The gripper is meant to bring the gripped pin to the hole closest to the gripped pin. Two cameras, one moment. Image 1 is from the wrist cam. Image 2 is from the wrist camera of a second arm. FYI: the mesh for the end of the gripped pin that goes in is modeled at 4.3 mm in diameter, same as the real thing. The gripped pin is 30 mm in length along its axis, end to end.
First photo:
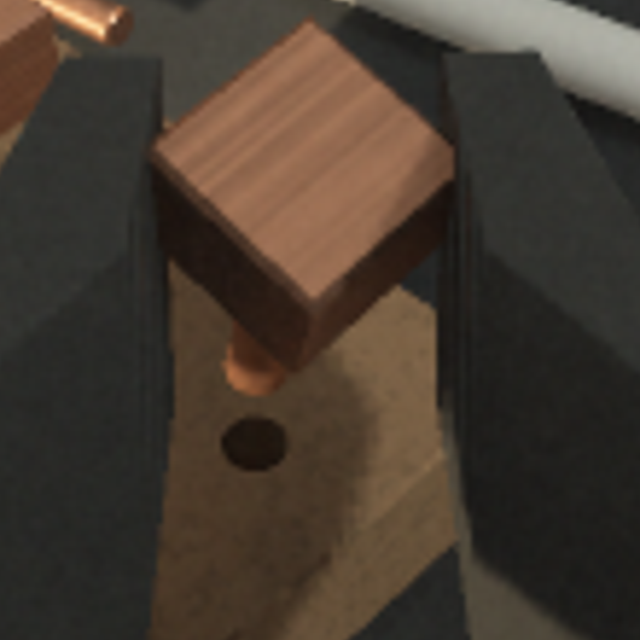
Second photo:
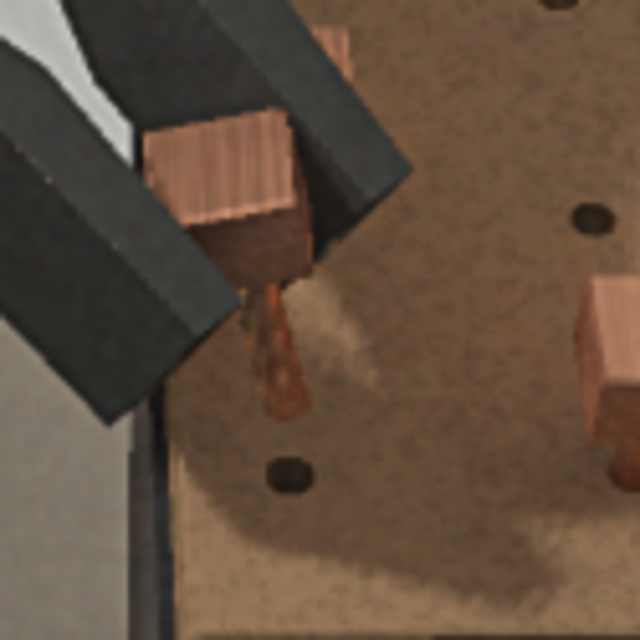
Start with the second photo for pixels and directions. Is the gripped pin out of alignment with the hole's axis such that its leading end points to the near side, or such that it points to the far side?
near side

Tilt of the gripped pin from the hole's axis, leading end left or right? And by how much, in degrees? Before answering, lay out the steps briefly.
Leading end at [289, 407]
30 mm back along its center line: [217, 167]
If it were straight, that would be at [311, 182]
The difference has a component of 96.1 px left
At about 11.86 px/mm, that's 96.1 / 11.86 = 8.1 mm
Its tail end leans asin(8.1 / 30) = 16° that way, so its leading end points right
Answer: 16° right

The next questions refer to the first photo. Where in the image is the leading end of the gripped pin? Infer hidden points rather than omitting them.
[257, 367]

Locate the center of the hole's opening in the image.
[255, 443]

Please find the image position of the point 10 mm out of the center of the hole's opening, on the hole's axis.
[250, 360]

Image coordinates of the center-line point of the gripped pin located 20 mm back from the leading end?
[290, 239]

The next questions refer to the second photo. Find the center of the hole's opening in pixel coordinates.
[290, 476]

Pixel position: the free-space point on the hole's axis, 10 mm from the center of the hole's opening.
[297, 407]

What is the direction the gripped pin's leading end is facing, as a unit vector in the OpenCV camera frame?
[0.21, 0.74, 0.63]

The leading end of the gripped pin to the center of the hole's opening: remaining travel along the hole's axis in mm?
9.9 mm

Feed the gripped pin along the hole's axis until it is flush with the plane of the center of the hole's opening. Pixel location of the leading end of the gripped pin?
[282, 475]

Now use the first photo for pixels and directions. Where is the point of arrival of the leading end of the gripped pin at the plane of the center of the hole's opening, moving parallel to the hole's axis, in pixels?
[261, 450]

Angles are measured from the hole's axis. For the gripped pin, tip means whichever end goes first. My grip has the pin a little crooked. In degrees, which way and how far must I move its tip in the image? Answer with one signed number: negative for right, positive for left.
-6°

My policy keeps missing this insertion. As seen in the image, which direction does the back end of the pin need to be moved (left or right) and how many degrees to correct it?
Left, 6 degrees

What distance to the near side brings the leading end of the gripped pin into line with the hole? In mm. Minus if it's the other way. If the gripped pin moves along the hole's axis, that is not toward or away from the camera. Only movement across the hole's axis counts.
-0.6
